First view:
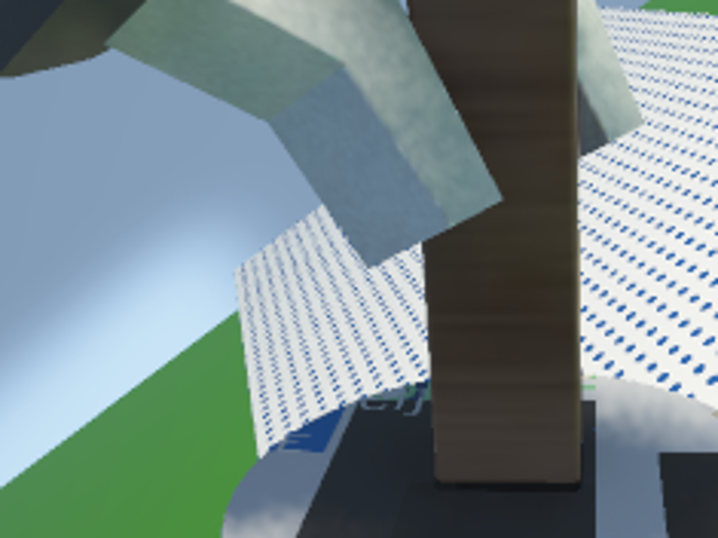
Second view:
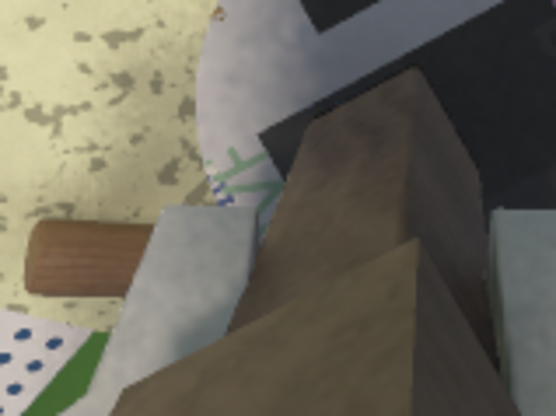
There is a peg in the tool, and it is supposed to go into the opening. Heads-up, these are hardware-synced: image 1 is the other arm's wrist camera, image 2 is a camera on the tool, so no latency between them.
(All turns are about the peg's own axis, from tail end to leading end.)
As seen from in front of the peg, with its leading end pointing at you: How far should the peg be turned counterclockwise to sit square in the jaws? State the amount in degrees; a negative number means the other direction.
30
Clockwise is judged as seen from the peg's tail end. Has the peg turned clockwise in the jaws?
No
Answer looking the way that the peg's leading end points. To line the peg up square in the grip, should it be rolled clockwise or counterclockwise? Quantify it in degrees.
30° clockwise
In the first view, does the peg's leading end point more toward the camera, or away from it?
Away
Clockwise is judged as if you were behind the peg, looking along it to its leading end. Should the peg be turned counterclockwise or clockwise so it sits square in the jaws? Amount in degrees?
30° clockwise
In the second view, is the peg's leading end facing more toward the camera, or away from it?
Away
